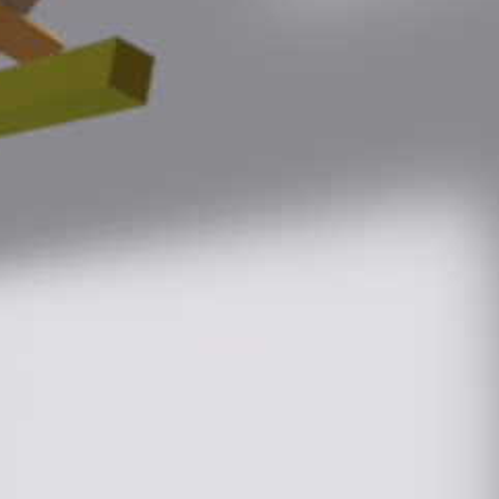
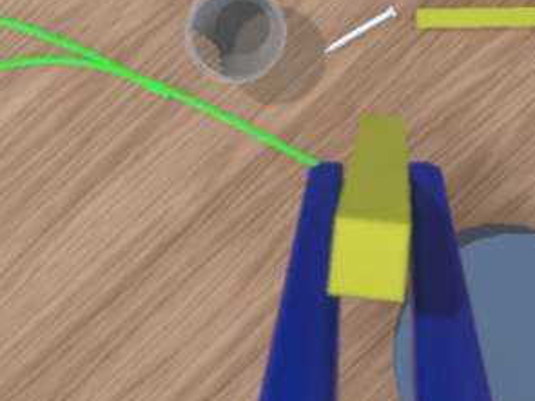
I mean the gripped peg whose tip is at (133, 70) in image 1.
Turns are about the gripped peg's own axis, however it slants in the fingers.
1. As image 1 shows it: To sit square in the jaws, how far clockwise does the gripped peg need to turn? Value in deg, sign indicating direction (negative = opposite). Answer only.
6
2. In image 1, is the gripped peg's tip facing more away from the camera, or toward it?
toward
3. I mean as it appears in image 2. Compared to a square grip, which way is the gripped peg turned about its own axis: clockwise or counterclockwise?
clockwise
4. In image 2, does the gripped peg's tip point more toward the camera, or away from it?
away
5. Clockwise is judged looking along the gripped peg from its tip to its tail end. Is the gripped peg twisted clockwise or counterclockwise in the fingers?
counterclockwise
